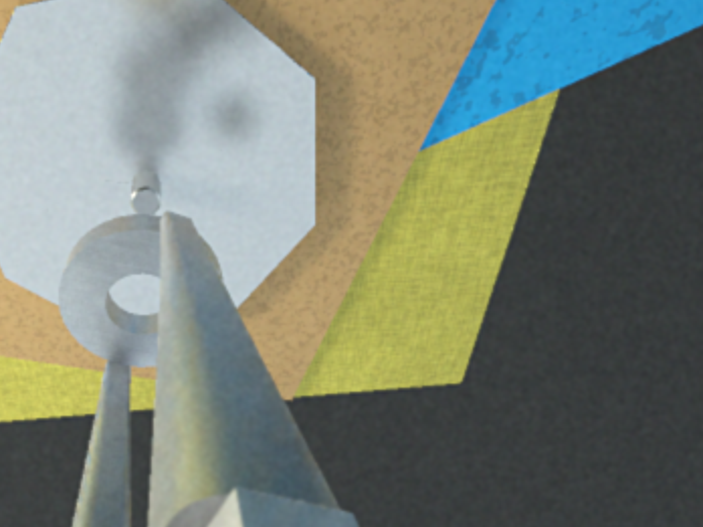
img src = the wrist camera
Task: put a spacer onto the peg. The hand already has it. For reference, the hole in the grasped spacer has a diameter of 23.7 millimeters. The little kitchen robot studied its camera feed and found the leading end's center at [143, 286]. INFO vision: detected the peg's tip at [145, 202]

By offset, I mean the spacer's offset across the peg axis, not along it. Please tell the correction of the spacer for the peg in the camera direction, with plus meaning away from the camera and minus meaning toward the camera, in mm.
+3.8 mm

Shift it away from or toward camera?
Away

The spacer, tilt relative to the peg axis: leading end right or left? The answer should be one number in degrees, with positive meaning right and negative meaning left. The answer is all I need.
1

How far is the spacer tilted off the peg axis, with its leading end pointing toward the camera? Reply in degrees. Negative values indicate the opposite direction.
2

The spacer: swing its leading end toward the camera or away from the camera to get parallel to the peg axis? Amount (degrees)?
Away, 2°

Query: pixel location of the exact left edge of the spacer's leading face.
[64, 283]

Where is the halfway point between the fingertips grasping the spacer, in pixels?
[144, 299]

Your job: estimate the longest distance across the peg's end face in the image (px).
26 px

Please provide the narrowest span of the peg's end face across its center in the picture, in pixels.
25 px

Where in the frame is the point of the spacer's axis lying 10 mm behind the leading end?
[142, 304]

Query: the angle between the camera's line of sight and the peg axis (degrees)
22°

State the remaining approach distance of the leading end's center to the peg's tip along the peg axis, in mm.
Unclear from this far: about 74 to 100 mm. A closer look would settle it.

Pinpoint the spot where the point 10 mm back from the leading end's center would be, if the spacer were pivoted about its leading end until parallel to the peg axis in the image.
[142, 303]

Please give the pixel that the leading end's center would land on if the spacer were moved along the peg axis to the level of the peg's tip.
[145, 195]

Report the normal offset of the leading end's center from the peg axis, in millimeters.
3.8 mm

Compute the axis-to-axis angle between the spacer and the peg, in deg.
2°
